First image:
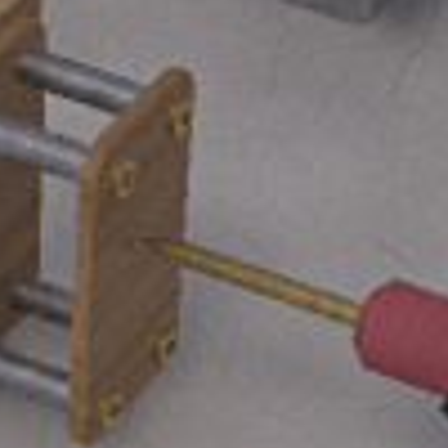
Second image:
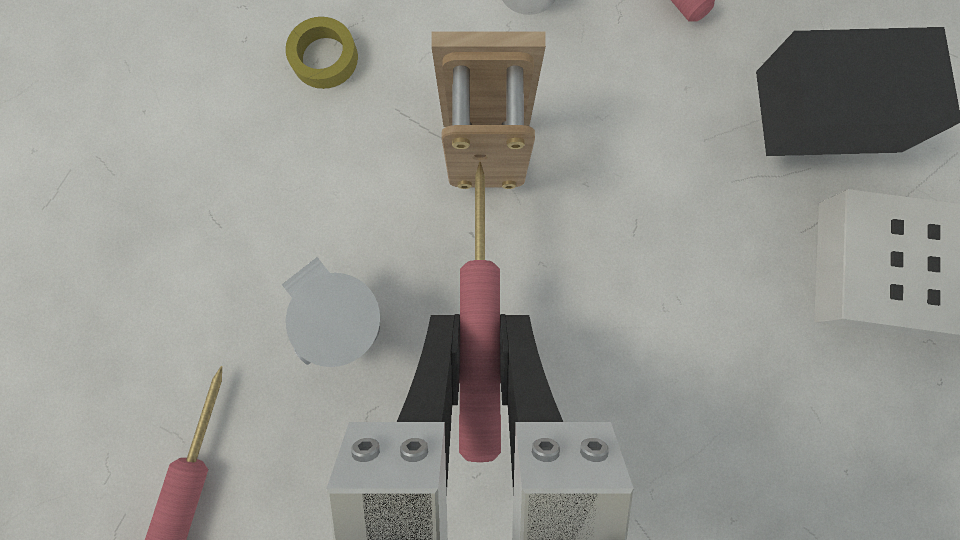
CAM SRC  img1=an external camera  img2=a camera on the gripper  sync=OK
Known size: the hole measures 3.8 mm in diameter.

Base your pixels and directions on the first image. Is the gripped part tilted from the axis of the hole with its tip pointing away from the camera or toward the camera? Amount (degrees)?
0°
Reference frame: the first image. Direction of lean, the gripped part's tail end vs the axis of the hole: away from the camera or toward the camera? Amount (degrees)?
0°
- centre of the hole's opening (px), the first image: (132, 235)
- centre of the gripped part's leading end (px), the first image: (143, 239)
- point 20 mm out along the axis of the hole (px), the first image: (273, 285)
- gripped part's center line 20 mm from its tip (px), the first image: (283, 289)
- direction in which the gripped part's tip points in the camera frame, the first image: [-0.87, -0.34, 0.36]
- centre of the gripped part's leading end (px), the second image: (480, 161)
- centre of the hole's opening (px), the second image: (480, 157)
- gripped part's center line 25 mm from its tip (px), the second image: (480, 241)
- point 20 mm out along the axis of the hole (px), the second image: (480, 220)
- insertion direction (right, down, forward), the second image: [0.00, -0.99, 0.17]
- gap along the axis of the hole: 1.5 mm
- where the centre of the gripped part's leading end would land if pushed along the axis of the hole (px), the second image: (480, 157)
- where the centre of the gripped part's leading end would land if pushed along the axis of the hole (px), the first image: (132, 235)
